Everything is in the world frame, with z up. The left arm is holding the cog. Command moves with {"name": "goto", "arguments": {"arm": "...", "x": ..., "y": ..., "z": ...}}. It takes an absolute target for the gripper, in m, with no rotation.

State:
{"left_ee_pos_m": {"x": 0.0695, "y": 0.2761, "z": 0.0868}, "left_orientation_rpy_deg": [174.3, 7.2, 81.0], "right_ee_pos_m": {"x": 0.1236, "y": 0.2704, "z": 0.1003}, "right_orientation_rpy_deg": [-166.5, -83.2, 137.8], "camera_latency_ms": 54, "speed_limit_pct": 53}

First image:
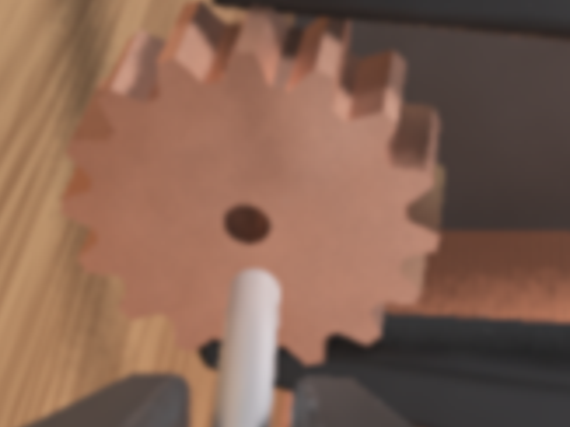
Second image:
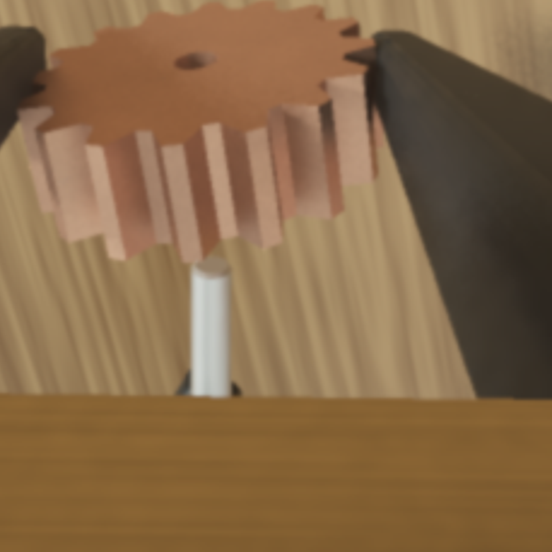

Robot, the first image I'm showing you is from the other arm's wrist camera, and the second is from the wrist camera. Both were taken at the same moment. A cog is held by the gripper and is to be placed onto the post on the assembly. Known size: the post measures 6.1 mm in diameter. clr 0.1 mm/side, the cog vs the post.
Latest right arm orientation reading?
[-166.5, -83.2, 137.8]
